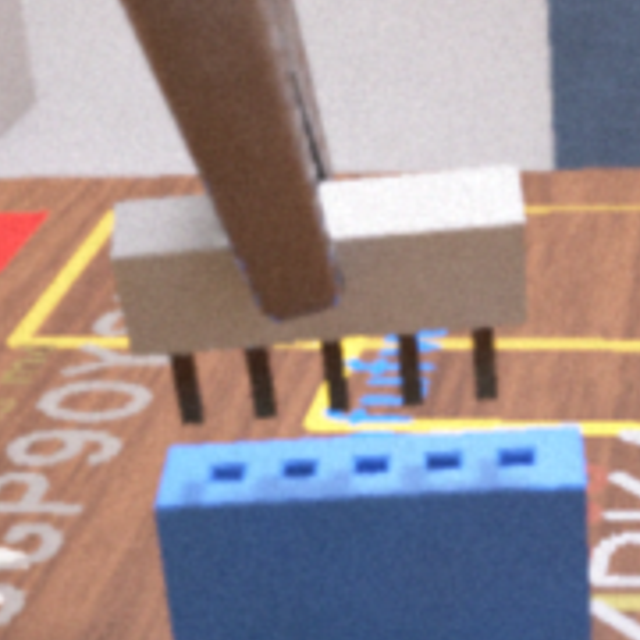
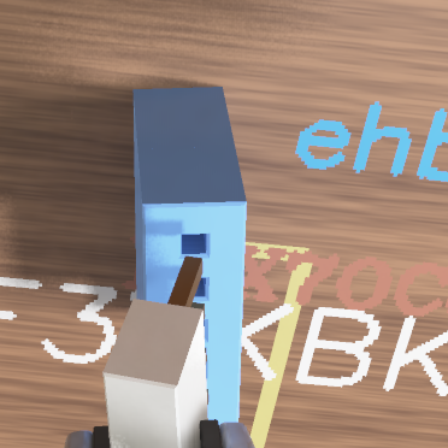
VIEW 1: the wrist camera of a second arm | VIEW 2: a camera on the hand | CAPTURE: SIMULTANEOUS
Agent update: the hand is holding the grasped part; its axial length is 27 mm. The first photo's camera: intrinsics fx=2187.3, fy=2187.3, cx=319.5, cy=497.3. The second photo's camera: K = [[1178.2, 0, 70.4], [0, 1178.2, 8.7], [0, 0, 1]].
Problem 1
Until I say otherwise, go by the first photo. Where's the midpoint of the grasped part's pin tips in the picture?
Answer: x=339, y=404
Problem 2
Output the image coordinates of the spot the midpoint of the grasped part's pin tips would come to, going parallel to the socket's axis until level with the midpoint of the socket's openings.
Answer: x=344, y=465
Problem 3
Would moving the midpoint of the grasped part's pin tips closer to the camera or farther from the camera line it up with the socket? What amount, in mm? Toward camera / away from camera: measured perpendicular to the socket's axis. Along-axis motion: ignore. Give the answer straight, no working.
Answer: closer, 0.3 mm
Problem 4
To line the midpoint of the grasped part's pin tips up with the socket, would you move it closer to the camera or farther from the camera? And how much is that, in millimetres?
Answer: closer, 0.3 mm
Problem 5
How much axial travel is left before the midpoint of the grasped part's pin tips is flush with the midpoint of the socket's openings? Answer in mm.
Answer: 7.4 mm
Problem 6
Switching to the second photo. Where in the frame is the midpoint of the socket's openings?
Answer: x=193, y=331
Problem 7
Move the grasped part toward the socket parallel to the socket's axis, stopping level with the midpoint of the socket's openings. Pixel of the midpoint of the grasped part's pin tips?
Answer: x=194, y=316
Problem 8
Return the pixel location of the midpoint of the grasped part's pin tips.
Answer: x=198, y=352
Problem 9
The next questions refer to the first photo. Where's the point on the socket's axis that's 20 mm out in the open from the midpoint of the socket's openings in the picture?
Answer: x=355, y=297
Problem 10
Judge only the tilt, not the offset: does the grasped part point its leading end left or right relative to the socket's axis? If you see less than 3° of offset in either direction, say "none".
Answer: none
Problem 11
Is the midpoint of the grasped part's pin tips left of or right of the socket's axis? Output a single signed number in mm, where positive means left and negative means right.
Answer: 2.8
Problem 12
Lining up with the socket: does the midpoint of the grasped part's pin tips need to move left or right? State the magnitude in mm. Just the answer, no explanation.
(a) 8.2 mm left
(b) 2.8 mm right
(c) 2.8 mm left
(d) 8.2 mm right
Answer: b
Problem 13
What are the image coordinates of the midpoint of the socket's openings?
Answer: x=370, y=464
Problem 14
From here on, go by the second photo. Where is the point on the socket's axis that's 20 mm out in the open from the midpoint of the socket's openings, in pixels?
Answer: x=206, y=435
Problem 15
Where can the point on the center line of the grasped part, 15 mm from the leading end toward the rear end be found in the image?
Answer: x=172, y=431
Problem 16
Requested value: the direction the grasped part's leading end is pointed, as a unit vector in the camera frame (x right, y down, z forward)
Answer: [0.32, -0.45, 0.83]
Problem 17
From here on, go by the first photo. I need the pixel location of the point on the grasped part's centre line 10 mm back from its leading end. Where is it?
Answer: x=330, y=337
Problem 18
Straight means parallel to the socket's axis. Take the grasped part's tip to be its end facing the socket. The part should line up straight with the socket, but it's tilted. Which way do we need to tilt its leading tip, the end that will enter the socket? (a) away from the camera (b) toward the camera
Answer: b
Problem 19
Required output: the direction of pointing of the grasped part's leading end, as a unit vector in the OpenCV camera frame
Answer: [0.09, 0.69, 0.72]
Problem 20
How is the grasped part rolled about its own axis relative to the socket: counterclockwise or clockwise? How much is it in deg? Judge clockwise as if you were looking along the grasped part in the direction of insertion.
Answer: counterclockwise, 2.8°
